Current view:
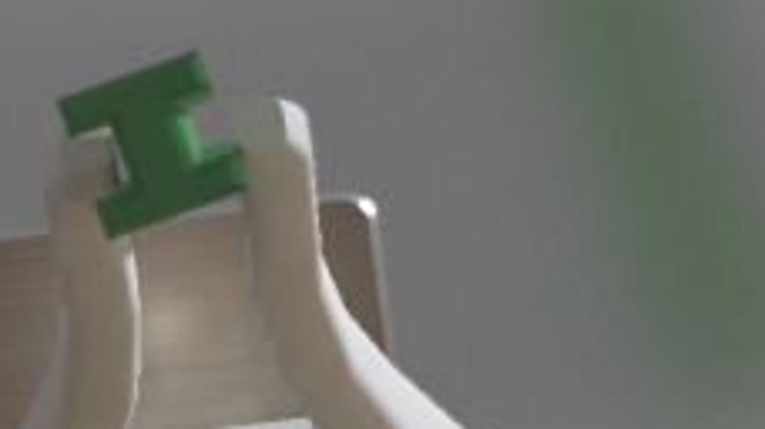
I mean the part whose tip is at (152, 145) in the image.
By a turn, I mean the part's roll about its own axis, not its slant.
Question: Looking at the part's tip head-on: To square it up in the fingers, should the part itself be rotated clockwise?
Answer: Yes

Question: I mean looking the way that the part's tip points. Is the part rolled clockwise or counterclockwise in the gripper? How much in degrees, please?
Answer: Clockwise, 13 degrees

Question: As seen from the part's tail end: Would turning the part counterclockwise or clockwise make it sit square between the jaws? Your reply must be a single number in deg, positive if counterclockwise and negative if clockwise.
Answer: 13

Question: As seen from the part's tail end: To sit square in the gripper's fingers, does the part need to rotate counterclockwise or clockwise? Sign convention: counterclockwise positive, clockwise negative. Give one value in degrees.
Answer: 13
